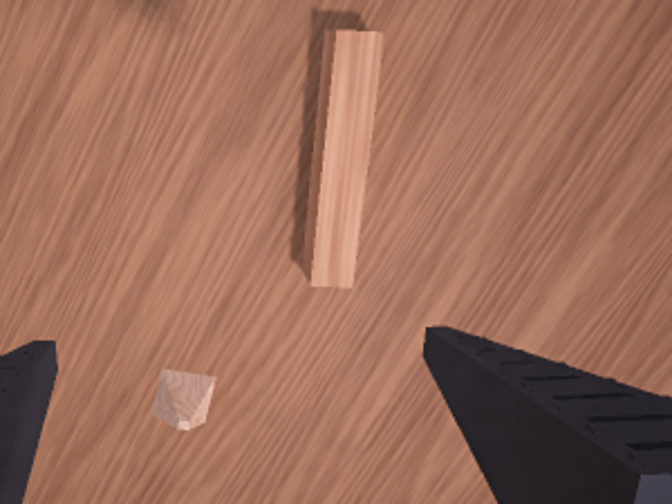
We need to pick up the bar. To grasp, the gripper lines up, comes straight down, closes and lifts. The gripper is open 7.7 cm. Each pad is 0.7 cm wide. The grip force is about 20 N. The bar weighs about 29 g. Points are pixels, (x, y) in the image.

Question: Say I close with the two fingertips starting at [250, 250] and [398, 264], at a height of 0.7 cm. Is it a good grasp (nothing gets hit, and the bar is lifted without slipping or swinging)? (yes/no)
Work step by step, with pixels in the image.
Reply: Way in: clear.
The fingers overlap it by 1.2 cm from their tips.
Width at the pads: 2.1 cm
Once gripped, the pads press on it head-on.
Weight: about 29 g
Center of mass: [339, 162], 5.1 cm horizontally from the middle of where it's gripped
The pads can hold that.
Answer: yes
